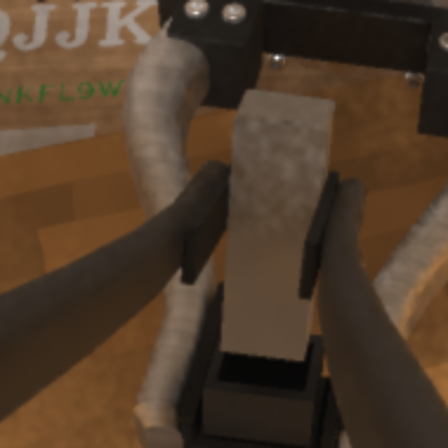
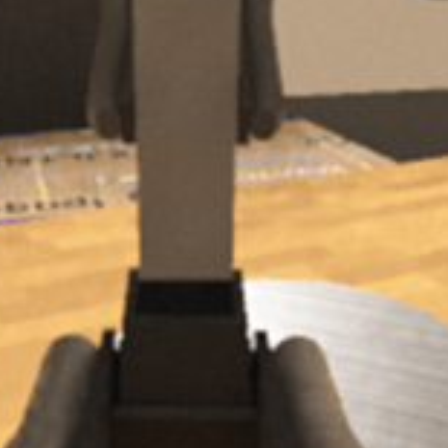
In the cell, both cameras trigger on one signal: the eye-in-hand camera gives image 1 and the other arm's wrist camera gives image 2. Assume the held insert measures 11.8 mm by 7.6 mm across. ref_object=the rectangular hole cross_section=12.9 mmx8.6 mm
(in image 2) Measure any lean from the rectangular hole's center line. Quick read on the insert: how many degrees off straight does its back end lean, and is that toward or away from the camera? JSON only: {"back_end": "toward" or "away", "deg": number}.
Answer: {"back_end": "toward", "deg": 8}
